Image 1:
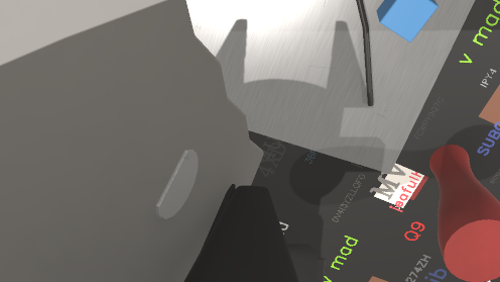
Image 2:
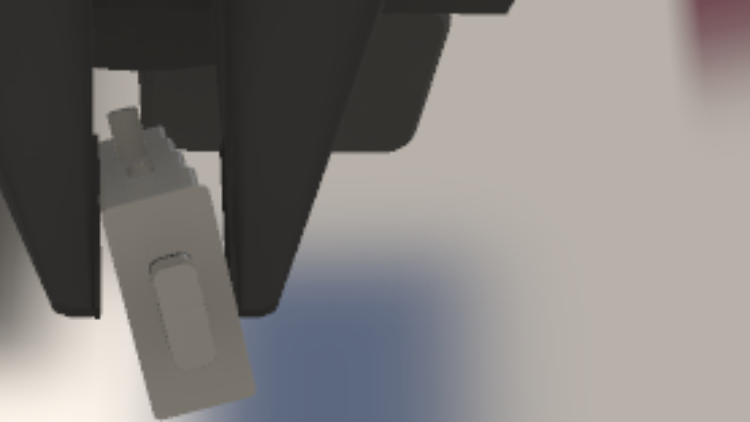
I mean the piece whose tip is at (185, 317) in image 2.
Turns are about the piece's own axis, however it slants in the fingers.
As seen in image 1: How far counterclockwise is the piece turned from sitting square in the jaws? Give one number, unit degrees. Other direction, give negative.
-15
